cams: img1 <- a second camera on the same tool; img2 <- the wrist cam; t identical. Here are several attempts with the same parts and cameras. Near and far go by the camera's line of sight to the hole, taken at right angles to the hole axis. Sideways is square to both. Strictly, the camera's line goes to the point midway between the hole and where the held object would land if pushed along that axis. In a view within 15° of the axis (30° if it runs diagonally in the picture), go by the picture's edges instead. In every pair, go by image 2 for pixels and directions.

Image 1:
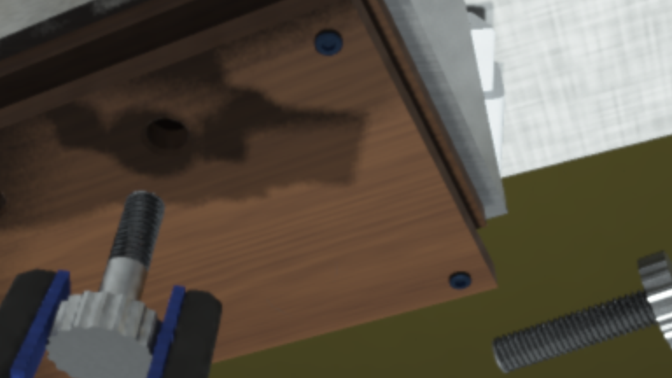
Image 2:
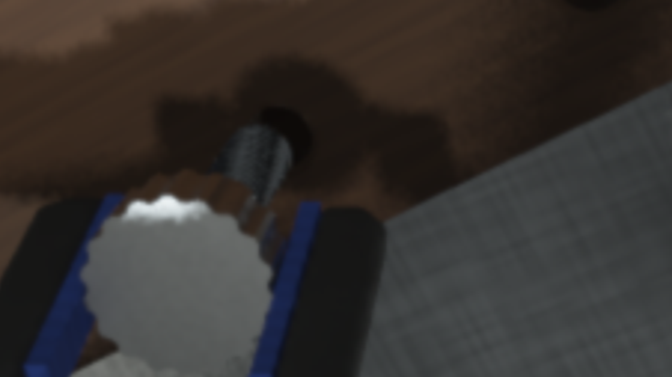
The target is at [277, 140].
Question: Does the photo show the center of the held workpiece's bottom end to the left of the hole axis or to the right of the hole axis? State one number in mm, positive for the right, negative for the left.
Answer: 1.8

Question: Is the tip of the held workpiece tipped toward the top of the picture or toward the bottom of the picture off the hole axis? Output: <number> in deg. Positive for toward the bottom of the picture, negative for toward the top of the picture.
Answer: 1.8
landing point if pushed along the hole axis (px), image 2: [293, 109]
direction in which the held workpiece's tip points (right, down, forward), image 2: [0.05, -0.26, 0.96]

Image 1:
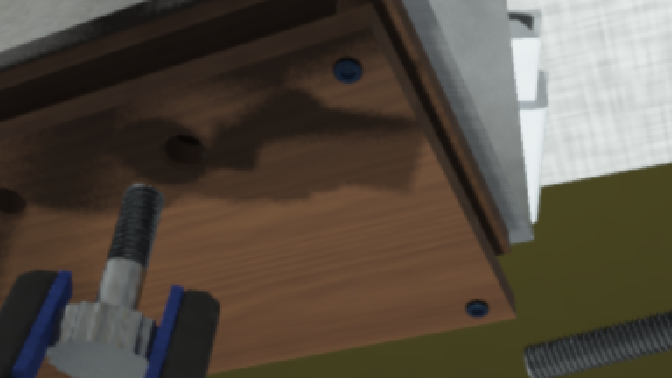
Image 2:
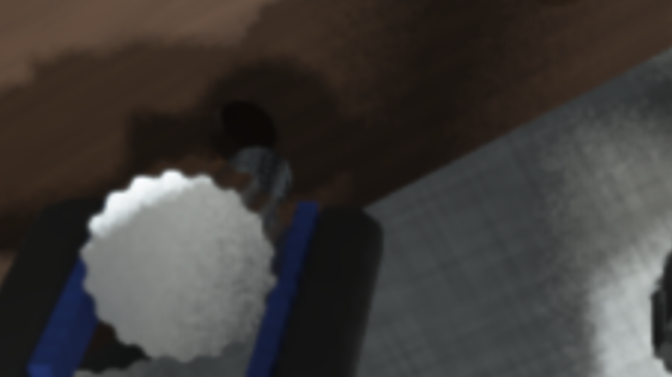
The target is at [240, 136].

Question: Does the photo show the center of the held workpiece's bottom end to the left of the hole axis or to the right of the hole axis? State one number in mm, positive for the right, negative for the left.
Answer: 4.0

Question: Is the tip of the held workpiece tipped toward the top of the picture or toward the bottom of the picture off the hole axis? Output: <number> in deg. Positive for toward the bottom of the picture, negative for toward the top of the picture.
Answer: 8.0
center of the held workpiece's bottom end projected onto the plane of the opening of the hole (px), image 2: [282, 138]
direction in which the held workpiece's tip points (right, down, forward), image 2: [0.04, -0.13, 0.99]

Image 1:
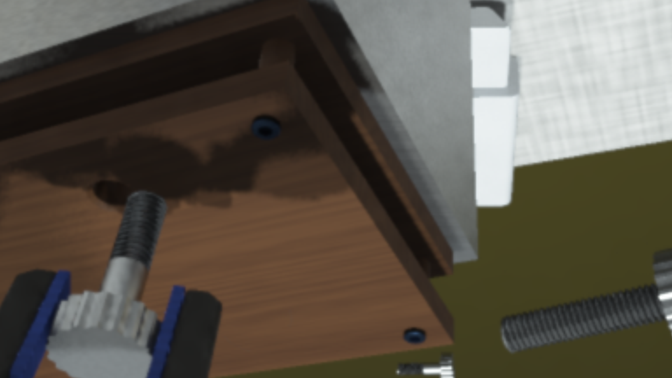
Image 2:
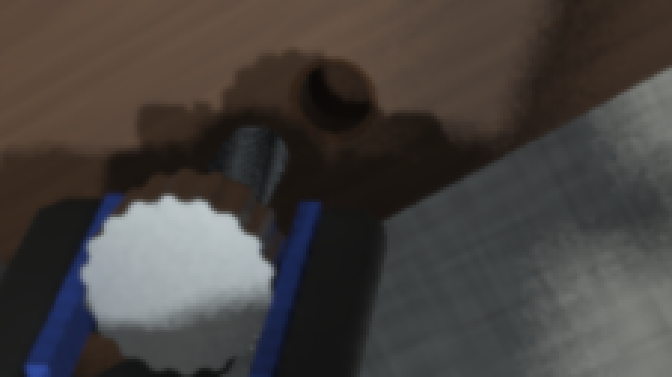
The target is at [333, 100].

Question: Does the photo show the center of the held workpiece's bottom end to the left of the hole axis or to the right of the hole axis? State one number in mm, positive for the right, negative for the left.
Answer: -6.4

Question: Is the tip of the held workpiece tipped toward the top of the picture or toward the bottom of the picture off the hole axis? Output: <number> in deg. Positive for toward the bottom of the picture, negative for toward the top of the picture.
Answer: -4.0
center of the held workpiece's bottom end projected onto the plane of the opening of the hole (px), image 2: [265, 143]
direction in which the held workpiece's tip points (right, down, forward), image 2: [0.04, -0.26, 0.96]

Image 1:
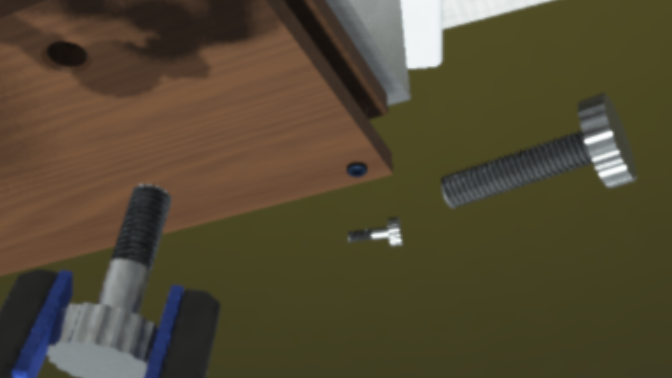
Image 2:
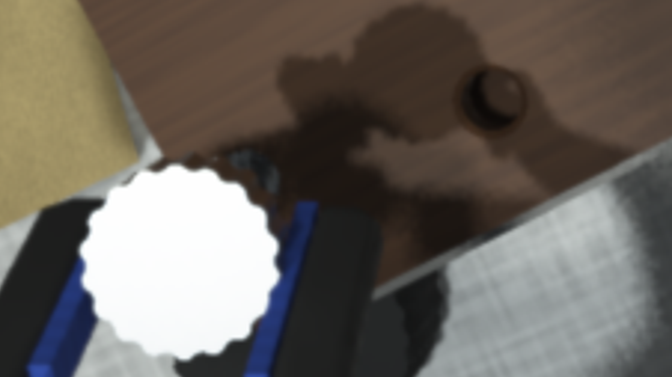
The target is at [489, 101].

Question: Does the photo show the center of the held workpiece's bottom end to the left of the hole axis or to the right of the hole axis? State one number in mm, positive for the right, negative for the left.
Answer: -16.7

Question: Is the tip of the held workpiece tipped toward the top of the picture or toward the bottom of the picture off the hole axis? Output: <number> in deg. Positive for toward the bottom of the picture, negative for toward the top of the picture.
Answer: -0.5
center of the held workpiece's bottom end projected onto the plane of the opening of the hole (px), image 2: [338, 125]
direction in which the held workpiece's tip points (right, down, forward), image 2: [0.00, -0.10, 1.00]

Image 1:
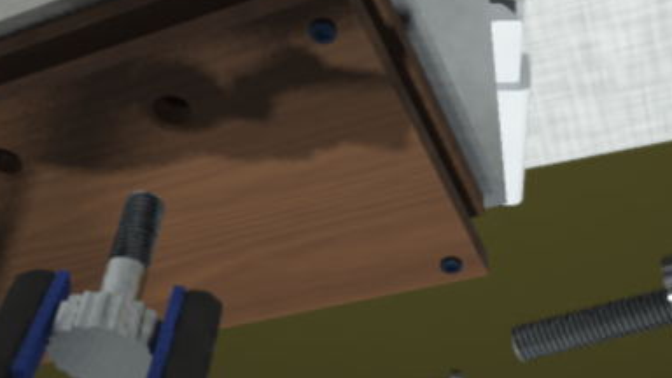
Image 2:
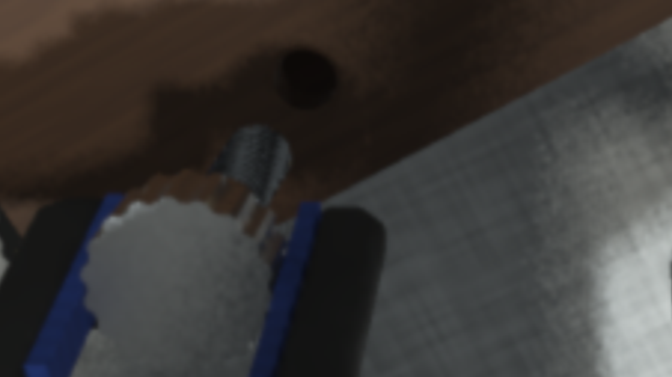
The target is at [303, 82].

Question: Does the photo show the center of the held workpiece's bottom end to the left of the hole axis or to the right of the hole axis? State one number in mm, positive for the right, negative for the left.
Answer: 0.0

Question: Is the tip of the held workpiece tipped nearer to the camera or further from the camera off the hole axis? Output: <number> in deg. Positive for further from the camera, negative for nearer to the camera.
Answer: 0.0
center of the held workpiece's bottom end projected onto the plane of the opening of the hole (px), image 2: [303, 82]
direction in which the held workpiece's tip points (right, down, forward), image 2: [0.05, -0.26, 0.96]

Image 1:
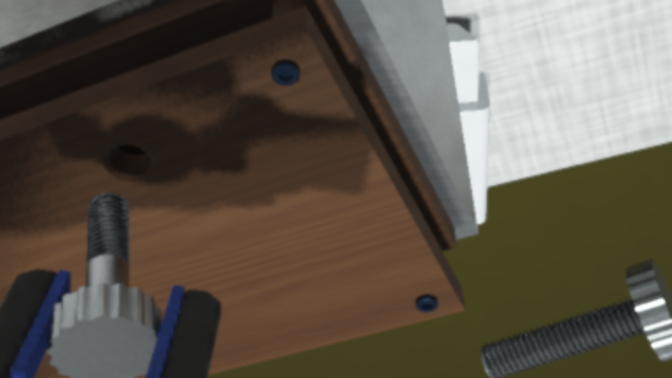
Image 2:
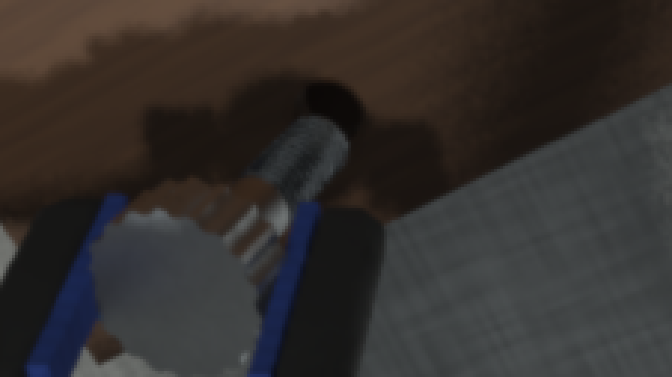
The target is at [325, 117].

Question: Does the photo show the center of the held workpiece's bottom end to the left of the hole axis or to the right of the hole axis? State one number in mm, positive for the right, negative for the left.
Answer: 1.6

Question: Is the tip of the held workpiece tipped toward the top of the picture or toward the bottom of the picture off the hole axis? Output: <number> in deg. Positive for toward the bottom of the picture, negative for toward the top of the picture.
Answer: -3.2
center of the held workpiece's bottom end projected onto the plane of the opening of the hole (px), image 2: [341, 110]
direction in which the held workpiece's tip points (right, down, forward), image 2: [0.28, -0.33, 0.90]
